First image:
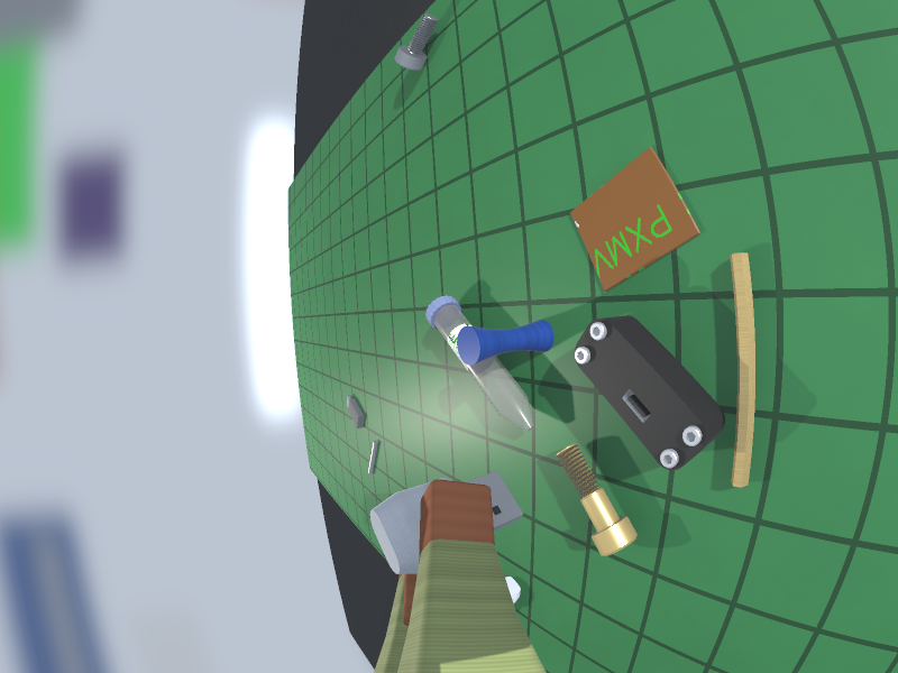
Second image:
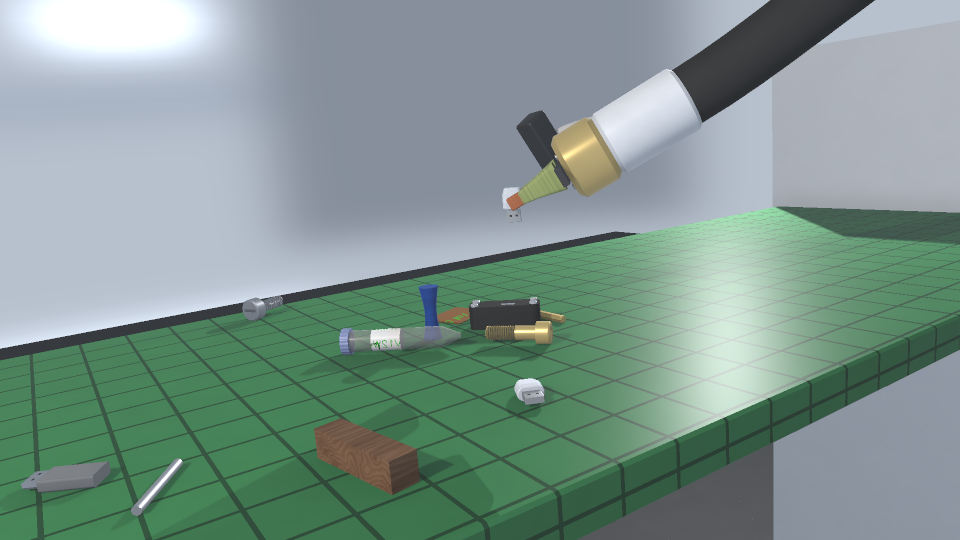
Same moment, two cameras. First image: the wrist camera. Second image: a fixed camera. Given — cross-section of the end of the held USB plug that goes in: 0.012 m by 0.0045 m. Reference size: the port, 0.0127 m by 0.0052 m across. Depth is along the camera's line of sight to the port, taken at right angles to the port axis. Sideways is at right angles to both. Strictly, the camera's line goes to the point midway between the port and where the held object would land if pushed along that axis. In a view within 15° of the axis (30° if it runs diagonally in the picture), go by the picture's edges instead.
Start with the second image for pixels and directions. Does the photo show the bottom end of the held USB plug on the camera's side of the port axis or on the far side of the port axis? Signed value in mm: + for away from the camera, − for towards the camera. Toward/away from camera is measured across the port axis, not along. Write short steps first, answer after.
The second image: tip at (514, 221), port at (508, 303)
The first image: tip at (506, 495), port at (636, 405)
Let g be the gap along the axis, d the offset away from the second image's camera, and s the offset to the right in the second image
s ≈ 11.1 mm
In the second image it looks 71.2 mm out along the axis: 0.97 g + 0.23 d = 71.2
In the first image it looks 33.6 mm out along the axis: 0.55 g - 0.74 d - 0.38 s = 33.6
Solving: g = 72.7 mm, d = 2.9 mm
Answer: +2.9
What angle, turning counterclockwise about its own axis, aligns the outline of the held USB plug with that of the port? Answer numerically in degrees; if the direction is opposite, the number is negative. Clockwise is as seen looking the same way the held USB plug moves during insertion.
+2
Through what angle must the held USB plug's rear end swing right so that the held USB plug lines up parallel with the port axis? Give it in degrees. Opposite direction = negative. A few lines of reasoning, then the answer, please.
Tip at (514, 221)
20 mm back along its center line: (512, 199)
If it were straight, that would be at (512, 198)
The difference has a component of 0.1 px left
At about 1.15 px/mm, that's 0.1 / 1.15 = 0.1 mm
Its rear end leans asin(0.1 / 20) = 0° that way
Answer: 0
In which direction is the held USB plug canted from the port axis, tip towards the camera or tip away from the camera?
Away
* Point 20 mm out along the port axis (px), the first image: (605, 419)
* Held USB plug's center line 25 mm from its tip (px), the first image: (407, 534)
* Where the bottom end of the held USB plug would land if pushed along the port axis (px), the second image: (520, 302)
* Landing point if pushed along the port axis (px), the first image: (661, 420)
